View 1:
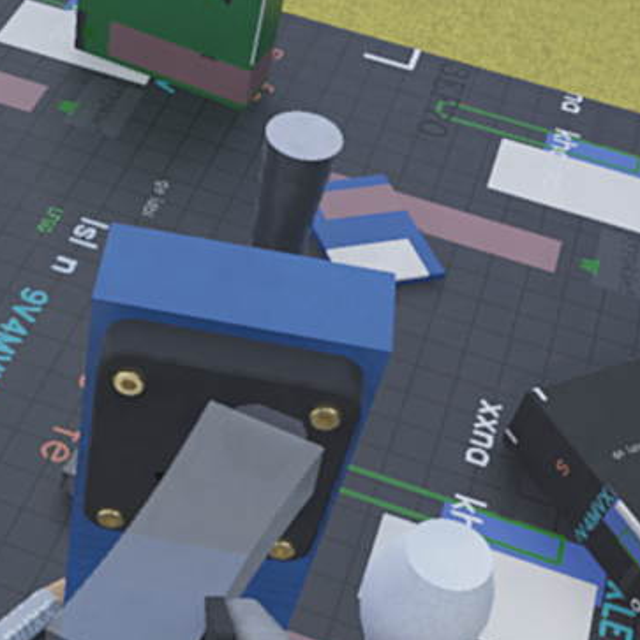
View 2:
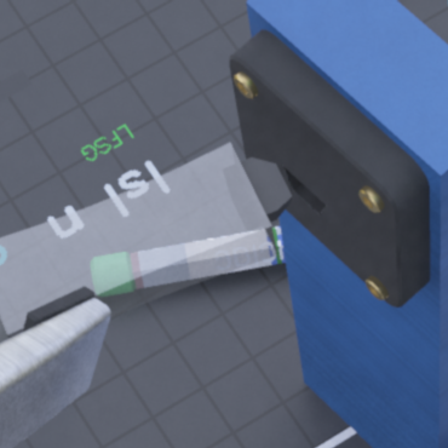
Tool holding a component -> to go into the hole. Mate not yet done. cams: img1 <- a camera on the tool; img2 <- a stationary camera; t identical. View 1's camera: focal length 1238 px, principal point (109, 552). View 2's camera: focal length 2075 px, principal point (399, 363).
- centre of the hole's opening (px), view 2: (305, 194)
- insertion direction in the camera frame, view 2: [0.71, -0.65, 0.26]
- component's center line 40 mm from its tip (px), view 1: (147, 618)
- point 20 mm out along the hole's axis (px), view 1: (168, 582)
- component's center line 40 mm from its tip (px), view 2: (58, 279)
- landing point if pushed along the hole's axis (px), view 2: (338, 140)
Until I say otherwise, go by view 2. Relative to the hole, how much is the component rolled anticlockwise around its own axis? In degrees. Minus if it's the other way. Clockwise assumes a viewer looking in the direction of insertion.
+4
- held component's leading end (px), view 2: (285, 186)
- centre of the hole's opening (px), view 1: (184, 489)
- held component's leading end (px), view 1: (278, 422)
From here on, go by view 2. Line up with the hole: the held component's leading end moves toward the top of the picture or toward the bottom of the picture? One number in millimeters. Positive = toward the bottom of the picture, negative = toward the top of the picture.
+3.3
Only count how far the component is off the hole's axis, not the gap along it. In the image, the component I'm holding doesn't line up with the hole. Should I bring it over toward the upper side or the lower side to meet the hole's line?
lower
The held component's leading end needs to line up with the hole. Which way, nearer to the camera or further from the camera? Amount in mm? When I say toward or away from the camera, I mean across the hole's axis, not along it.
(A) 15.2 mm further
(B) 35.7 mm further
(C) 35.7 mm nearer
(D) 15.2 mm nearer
B
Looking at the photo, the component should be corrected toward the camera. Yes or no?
No
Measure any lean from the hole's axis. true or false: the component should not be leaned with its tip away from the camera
false
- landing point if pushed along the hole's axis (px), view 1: (285, 363)
